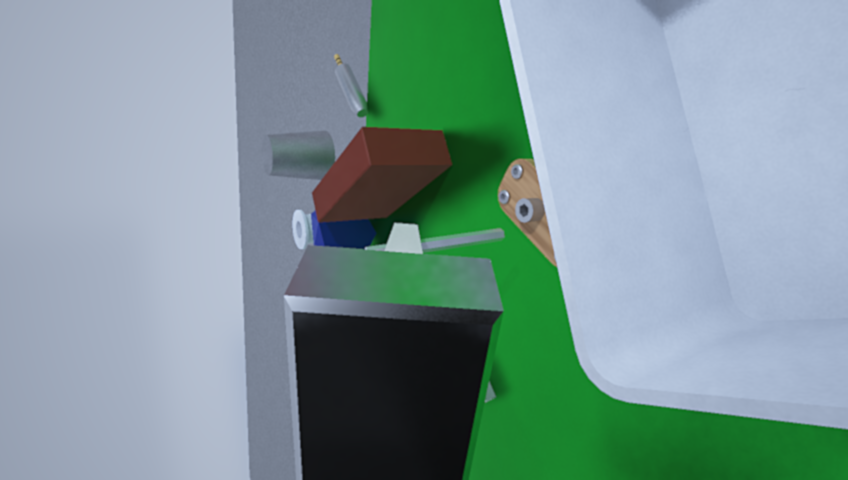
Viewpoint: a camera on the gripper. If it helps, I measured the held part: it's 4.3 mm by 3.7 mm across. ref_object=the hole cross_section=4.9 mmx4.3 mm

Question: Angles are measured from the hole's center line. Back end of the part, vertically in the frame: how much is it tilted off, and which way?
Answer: 2°, down

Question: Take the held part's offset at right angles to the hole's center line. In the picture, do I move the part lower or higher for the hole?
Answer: Move it higher in the picture.

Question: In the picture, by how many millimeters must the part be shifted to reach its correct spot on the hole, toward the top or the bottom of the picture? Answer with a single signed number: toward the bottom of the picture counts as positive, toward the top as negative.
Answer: -7.5 mm

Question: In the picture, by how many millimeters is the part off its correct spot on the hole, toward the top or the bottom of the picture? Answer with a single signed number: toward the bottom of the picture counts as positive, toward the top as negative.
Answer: +7.5 mm

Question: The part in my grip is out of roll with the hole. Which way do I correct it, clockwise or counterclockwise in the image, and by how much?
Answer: Clockwise, by 15°.

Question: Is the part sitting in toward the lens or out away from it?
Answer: out

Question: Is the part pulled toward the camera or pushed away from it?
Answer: pushed

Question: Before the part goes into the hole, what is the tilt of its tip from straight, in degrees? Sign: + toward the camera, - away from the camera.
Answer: +9°

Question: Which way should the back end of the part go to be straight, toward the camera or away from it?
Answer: Toward the camera, by 9°.
